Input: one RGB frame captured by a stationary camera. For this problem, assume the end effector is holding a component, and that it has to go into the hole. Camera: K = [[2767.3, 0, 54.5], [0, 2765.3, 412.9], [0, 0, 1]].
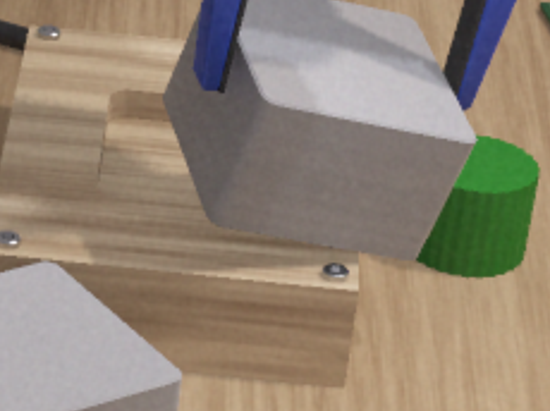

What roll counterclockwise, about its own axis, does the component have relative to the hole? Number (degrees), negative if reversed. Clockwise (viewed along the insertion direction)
16.5

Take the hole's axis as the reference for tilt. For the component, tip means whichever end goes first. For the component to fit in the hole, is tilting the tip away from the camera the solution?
No

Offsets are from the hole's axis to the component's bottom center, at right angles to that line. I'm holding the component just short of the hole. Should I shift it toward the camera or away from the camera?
I should shift it away from the camera.

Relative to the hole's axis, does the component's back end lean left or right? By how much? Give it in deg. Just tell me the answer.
15.5 degrees right

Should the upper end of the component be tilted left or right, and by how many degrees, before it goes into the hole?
Left, 15.5 degrees

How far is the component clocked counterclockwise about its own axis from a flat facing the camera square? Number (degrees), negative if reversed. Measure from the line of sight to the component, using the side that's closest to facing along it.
27.6
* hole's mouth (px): (218, 151)
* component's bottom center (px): (286, 177)
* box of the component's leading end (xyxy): [161, 95, 416, 262]
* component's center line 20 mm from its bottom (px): (319, 108)
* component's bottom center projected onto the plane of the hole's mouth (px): (282, 212)
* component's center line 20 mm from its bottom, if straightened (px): (296, 102)
